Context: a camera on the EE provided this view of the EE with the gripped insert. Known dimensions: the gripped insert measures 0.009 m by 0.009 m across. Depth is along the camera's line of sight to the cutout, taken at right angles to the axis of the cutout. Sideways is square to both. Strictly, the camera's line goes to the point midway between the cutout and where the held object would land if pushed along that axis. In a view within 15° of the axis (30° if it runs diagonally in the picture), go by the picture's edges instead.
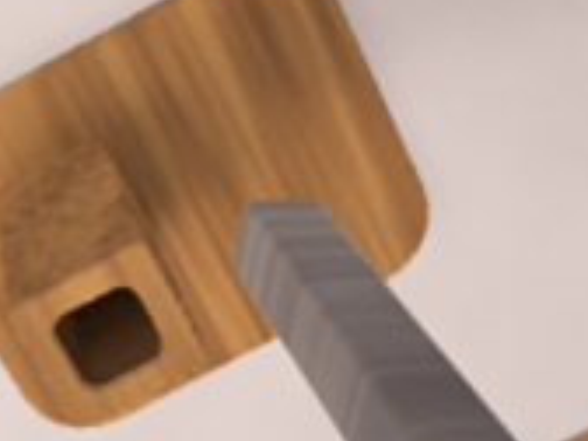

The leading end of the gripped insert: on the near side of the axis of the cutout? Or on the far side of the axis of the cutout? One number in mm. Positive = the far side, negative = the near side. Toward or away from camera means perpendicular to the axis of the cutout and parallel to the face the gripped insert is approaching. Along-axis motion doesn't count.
-3.8

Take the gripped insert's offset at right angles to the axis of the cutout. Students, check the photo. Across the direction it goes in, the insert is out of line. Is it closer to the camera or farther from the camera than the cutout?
Closer

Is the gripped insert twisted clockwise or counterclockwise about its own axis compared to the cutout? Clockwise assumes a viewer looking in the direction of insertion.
clockwise

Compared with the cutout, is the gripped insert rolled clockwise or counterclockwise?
clockwise

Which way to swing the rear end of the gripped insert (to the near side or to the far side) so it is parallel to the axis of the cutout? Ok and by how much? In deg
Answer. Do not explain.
near side, 9.8°

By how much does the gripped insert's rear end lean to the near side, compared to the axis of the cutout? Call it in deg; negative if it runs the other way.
-9.8

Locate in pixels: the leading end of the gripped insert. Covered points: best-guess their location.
(276, 235)

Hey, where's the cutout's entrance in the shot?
(110, 338)

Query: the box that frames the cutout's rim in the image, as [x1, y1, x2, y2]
[48, 281, 171, 394]

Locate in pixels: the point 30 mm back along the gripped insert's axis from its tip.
(410, 419)

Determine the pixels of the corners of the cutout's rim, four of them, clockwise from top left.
(48, 324), (130, 281), (171, 352), (91, 394)

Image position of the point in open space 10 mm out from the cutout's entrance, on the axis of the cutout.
(124, 386)

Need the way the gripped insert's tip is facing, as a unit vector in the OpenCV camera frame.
[-0.20, -0.42, 0.88]

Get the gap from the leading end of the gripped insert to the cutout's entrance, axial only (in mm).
2.1 mm

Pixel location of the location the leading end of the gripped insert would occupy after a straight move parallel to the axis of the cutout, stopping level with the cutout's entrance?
(271, 228)

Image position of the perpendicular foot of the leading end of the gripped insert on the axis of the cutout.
(113, 348)
